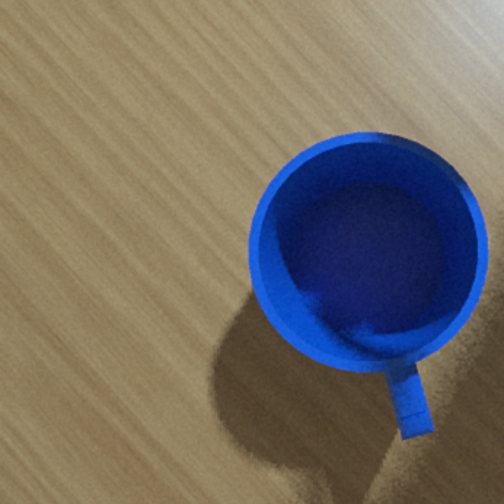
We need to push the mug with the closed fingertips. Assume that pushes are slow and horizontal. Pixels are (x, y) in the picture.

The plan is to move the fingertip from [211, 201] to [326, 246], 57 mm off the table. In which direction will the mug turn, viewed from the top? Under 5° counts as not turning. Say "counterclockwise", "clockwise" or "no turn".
no turn
